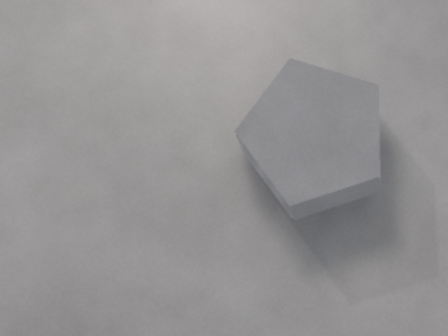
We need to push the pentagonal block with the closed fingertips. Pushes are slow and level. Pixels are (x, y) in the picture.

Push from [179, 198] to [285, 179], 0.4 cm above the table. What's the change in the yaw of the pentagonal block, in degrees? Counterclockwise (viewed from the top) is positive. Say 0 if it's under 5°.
14
